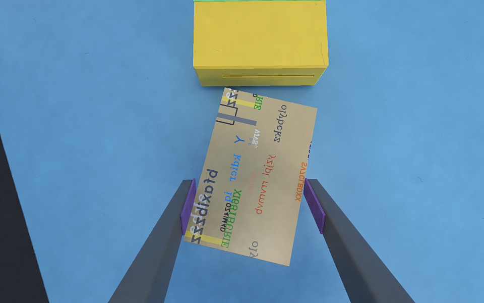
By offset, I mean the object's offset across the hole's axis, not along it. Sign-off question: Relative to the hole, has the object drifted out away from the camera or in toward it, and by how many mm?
In toward the camera, 9 mm
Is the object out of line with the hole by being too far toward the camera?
Yes
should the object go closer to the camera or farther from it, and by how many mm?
farther from the camera, 9 mm
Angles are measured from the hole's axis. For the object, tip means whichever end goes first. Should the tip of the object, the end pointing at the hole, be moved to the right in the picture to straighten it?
No
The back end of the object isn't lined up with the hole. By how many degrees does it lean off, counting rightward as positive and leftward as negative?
-13°
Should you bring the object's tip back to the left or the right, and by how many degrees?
The left, 13°
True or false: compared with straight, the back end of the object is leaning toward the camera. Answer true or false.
true
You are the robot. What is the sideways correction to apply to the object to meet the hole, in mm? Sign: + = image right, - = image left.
-1 mm
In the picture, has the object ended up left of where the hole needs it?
No
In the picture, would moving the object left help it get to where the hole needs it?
Yes
